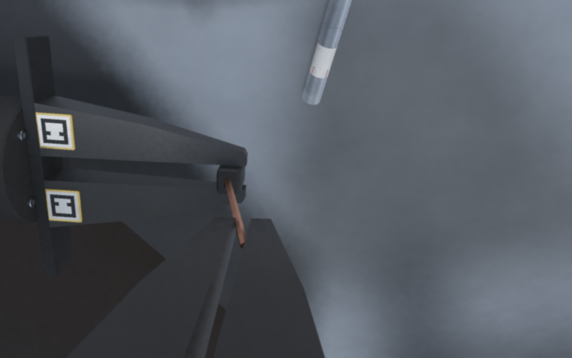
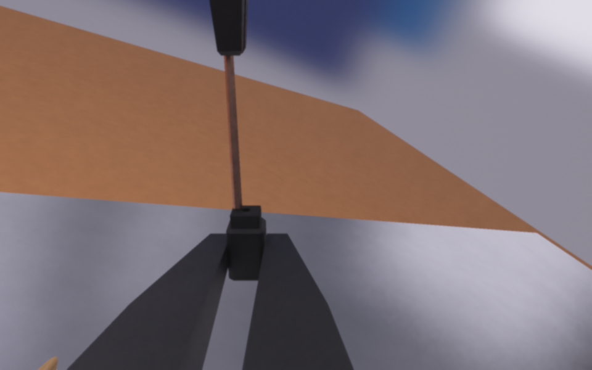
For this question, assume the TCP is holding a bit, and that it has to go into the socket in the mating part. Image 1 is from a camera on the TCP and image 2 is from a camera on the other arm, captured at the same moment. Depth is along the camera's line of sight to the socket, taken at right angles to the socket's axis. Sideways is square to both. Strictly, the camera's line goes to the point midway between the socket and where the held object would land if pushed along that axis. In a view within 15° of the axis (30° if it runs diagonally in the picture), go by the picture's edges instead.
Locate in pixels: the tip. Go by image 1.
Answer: (227, 180)

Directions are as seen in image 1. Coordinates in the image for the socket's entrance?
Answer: (227, 185)

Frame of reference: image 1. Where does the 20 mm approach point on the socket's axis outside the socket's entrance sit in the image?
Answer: (220, 201)

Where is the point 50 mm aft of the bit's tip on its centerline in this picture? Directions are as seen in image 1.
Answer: (238, 222)

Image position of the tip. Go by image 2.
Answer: (237, 208)

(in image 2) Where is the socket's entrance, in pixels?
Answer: (245, 209)

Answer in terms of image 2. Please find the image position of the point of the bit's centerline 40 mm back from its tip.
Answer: (230, 86)

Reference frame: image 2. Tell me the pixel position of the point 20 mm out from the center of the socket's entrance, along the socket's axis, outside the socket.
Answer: (243, 151)

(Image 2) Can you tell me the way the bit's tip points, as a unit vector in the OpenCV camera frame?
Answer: [0.04, 0.99, 0.11]

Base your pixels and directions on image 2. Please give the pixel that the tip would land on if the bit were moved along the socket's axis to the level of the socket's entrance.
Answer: (237, 209)

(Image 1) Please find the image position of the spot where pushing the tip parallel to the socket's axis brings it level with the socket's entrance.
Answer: (227, 180)

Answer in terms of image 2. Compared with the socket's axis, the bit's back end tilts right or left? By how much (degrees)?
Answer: Left, 0.8 degrees

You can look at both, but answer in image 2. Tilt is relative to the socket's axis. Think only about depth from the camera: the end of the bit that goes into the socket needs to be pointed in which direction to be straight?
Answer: Away from the camera

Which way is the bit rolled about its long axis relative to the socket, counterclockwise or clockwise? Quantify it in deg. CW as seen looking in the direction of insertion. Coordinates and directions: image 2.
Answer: Can't tell exactly from this view: probably between 28.0 degrees clockwise and 9.0 degrees counterclockwise. A closer look or another angle would help.

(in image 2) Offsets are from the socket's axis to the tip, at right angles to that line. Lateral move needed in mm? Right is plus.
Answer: 3 mm

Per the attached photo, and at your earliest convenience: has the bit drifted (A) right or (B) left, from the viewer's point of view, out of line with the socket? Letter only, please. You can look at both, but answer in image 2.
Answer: B

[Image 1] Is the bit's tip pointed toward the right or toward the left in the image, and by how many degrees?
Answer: Toward the left, 11.4°

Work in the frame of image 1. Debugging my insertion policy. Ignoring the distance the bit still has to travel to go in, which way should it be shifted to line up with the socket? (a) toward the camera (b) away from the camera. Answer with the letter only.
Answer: b

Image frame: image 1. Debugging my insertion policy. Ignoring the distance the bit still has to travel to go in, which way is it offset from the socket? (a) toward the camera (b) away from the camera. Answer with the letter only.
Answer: a
